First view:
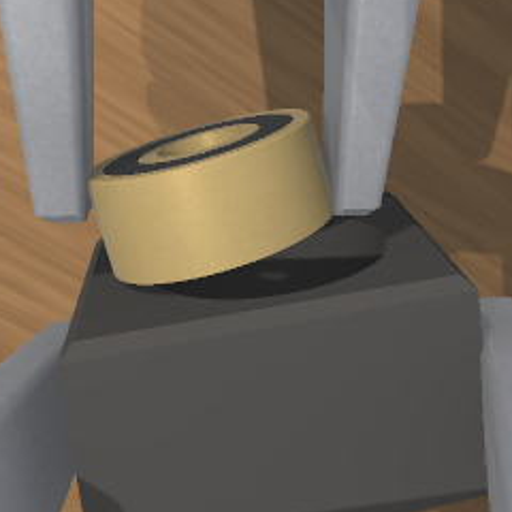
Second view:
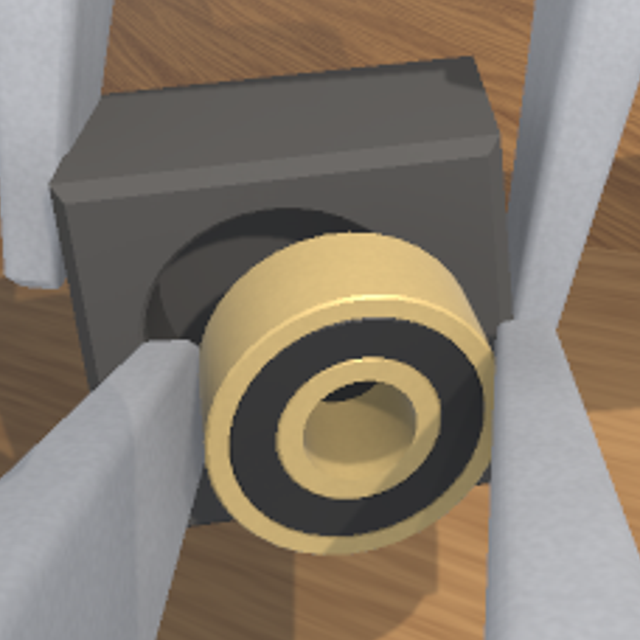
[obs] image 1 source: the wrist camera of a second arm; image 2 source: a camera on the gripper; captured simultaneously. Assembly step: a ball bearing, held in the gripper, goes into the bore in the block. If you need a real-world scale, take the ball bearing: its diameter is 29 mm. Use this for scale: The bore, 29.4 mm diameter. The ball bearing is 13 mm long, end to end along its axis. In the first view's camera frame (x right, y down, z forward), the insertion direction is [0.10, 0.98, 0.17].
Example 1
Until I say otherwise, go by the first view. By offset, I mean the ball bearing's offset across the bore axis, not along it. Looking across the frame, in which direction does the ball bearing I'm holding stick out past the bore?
To the left.

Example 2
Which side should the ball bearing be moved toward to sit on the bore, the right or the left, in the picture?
right

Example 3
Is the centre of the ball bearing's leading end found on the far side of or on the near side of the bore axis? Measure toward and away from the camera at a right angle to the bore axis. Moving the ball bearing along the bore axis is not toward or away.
far side

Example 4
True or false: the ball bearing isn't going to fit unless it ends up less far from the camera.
True

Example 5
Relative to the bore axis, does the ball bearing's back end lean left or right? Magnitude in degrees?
left, 8°

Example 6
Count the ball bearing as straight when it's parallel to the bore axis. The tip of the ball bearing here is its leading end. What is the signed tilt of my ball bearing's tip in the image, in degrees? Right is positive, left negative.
8°
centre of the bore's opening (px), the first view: (273, 253)
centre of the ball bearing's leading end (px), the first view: (226, 235)
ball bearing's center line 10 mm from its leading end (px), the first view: (205, 162)
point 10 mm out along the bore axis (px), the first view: (263, 179)
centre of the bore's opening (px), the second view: (285, 337)
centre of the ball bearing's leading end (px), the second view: (340, 357)
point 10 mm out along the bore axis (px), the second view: (282, 392)
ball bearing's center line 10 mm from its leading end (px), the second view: (355, 413)
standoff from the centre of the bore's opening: 0.30 cm
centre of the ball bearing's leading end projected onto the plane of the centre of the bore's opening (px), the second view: (339, 341)
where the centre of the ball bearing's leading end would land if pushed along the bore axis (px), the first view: (229, 257)
